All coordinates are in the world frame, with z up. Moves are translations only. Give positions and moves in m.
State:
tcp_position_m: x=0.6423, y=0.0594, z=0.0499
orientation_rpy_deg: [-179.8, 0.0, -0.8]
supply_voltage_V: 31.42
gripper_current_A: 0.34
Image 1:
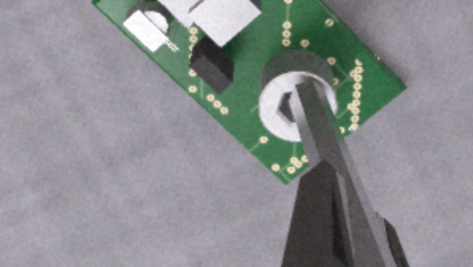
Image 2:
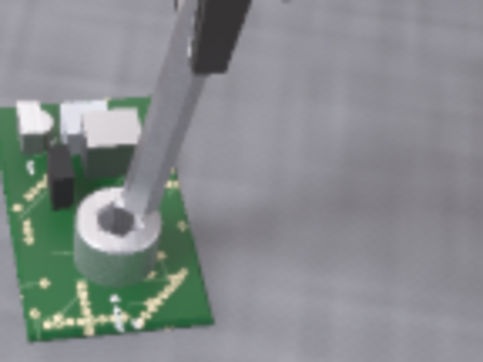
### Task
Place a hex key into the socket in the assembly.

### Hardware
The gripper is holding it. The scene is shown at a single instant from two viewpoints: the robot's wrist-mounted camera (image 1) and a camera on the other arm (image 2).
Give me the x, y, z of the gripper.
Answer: x=0.6423, y=0.0594, z=0.0499
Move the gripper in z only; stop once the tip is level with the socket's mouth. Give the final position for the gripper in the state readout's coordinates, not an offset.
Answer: x=0.6423, y=0.0594, z=0.0482
